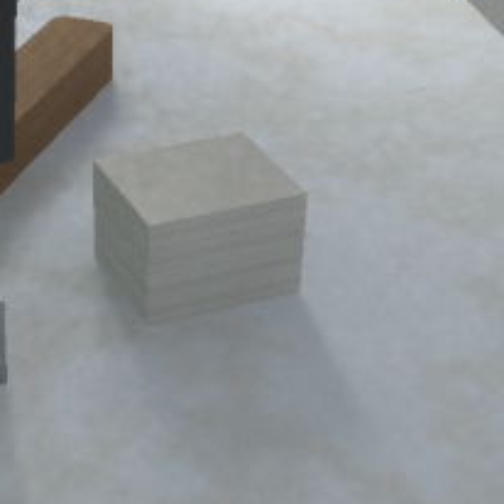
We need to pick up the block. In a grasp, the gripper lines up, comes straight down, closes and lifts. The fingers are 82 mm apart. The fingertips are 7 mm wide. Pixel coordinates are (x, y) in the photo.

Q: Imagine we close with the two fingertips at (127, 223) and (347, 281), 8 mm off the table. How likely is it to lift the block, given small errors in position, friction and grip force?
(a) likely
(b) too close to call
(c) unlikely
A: b
